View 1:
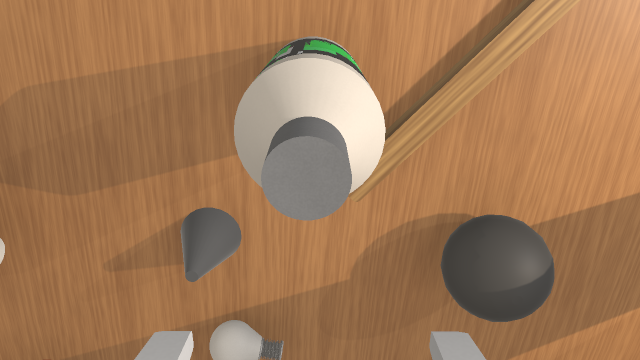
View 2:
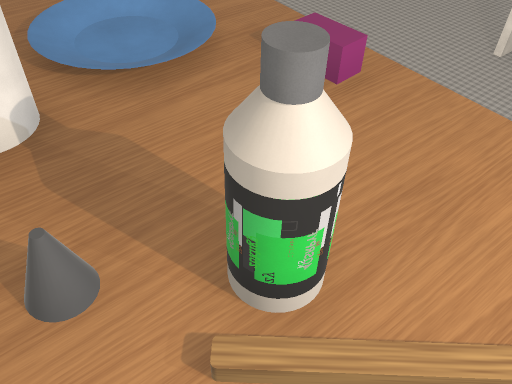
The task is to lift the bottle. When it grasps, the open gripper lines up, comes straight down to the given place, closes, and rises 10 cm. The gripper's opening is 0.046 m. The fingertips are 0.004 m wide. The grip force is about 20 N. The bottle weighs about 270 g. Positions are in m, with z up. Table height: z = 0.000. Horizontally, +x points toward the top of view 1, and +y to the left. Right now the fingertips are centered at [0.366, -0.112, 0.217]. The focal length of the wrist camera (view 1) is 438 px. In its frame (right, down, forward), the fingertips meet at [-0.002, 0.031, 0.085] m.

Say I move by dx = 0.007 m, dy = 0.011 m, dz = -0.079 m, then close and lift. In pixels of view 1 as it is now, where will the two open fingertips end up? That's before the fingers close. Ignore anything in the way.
[220, 164] and [349, 165]

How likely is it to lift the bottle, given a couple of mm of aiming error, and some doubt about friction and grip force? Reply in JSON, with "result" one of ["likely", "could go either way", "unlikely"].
{"result": "could go either way"}

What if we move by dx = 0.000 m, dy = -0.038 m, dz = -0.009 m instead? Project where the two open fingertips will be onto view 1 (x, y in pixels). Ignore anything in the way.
[381, 309] and [597, 309]
